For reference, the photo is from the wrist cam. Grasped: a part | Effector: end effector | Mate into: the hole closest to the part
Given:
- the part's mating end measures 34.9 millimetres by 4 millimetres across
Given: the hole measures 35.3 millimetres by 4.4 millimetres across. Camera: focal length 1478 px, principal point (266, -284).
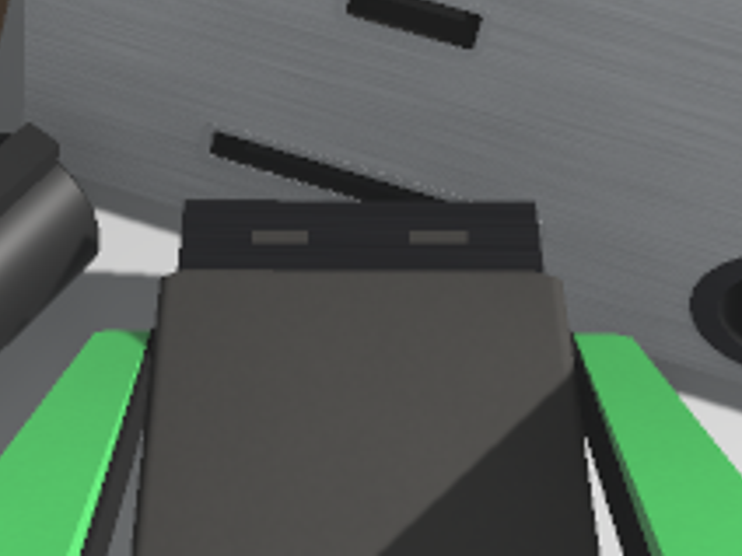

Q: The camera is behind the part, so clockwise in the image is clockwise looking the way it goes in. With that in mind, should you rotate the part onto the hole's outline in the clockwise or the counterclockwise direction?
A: Rotate it in the clockwise direction.
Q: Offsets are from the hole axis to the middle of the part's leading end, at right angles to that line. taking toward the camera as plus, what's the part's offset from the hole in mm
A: +6.0 mm
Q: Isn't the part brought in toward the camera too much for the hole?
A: Yes
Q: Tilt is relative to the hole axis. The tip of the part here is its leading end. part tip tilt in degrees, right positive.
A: -13
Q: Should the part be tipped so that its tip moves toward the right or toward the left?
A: Its tip should move toward the right.
